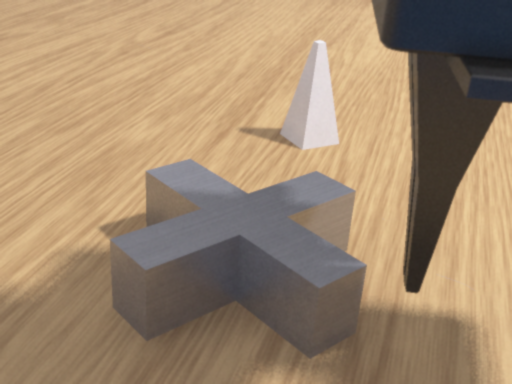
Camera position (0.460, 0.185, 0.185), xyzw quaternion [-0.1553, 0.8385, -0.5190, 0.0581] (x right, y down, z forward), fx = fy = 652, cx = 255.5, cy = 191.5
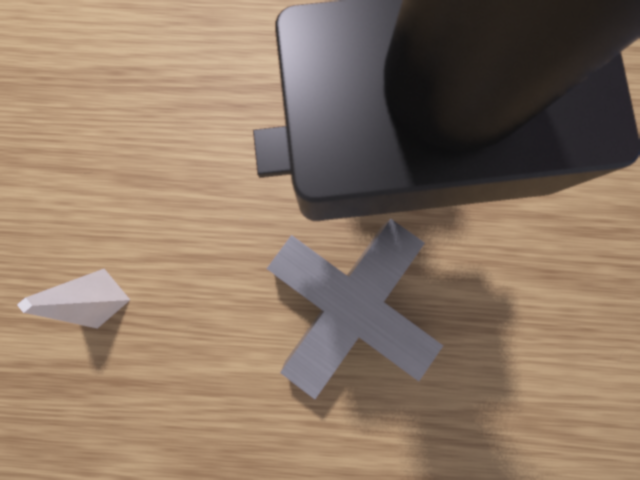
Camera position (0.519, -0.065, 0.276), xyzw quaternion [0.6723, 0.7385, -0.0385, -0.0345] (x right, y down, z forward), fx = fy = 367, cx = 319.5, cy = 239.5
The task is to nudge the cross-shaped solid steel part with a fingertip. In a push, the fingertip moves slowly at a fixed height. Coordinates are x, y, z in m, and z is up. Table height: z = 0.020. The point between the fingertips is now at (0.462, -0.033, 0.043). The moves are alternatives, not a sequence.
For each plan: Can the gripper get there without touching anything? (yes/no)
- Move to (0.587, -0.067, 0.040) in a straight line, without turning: no
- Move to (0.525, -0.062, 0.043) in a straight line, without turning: no
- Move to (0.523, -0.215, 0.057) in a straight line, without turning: yes
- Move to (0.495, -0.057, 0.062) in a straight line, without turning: yes
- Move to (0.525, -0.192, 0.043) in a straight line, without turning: yes
